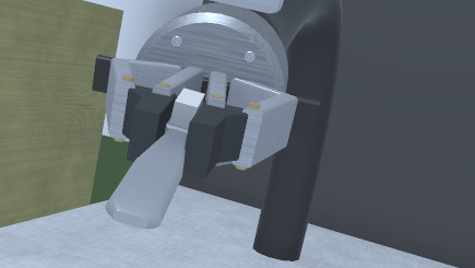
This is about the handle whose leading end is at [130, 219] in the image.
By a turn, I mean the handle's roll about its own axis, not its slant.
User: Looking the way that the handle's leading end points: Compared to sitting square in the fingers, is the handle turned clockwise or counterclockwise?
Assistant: Counterclockwise
